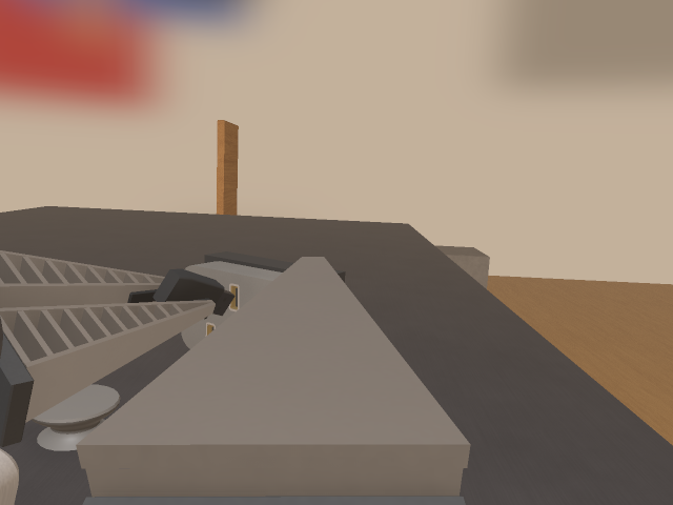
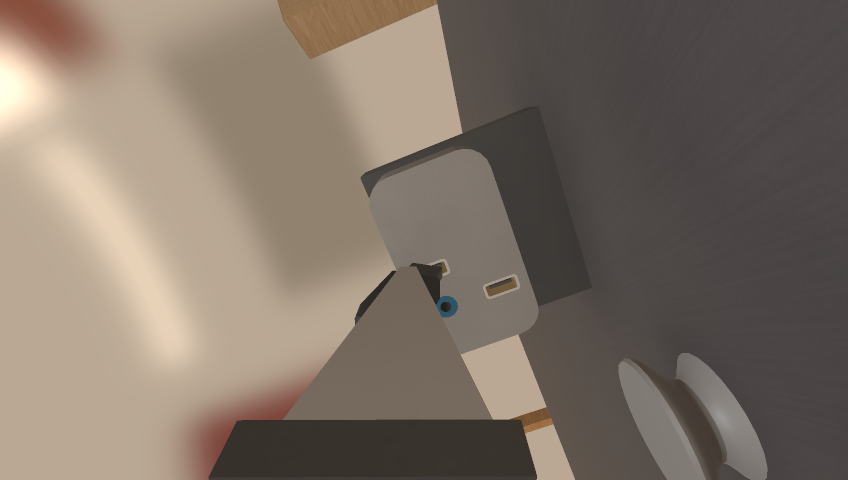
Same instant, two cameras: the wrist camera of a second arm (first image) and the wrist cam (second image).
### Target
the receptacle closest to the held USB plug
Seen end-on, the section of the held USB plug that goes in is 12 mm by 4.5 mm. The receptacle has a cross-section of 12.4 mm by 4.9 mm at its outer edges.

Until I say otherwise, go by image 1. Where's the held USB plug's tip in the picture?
(226, 303)
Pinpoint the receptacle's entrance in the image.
(234, 297)
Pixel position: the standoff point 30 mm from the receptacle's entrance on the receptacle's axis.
(189, 309)
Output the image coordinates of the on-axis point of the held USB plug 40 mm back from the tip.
(168, 287)
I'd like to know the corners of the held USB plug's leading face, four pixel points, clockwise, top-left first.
(230, 291), (235, 295), (222, 316), (217, 311)
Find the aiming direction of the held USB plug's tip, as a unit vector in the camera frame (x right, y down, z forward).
[0.45, 0.24, 0.86]
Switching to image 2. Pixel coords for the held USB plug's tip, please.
(427, 270)
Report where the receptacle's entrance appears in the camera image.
(431, 271)
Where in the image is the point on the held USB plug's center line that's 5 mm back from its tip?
(422, 275)
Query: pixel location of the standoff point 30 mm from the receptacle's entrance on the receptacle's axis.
(434, 304)
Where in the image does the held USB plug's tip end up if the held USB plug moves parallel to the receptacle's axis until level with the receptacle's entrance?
(426, 259)
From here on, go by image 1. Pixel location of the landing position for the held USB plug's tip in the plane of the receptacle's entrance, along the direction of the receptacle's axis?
(241, 299)
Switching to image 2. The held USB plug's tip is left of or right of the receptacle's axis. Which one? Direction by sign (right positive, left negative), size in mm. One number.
-1.5
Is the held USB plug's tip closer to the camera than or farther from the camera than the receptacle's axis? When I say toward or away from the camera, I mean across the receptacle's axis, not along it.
closer
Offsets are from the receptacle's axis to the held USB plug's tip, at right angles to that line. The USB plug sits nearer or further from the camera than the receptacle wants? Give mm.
Nearer, 5.1 mm.
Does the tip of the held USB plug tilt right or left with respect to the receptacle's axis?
right
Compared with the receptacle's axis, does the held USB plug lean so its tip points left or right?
right
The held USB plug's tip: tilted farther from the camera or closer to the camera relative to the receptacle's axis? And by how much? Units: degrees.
closer, 4 deg
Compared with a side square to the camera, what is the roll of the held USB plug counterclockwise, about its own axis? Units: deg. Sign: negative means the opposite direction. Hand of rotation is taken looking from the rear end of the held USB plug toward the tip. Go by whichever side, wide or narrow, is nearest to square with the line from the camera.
34
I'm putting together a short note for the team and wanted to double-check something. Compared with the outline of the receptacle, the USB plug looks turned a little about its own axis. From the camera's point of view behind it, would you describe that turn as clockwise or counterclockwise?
Clockwise
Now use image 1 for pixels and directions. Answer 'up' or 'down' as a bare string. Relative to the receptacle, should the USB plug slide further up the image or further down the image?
up
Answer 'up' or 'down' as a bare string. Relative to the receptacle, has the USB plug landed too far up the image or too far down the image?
down
